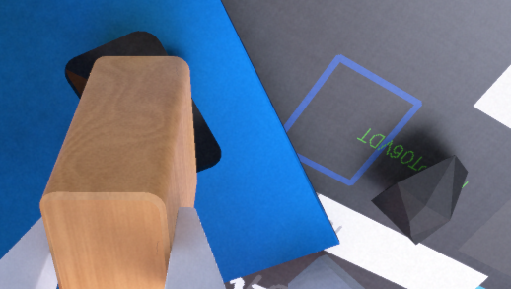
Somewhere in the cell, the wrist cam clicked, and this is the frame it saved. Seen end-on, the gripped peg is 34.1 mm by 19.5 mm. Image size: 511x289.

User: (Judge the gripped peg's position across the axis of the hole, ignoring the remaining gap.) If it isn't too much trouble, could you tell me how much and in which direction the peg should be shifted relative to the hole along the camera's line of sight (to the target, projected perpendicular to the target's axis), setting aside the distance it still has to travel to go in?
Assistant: 1.6 mm toward the camera
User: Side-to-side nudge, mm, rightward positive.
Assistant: -0.8 mm
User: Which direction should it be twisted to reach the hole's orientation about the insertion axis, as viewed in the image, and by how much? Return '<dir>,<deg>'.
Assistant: counterclockwise,23
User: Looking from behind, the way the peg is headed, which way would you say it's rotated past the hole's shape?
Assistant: Clockwise.
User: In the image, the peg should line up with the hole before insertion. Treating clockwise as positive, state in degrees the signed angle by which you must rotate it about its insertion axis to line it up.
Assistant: -23°
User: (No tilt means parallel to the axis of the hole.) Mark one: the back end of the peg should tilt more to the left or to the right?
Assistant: right
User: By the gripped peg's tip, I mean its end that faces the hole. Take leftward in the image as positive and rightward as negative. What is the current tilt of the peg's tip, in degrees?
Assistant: -2°
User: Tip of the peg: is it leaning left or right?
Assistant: Right.
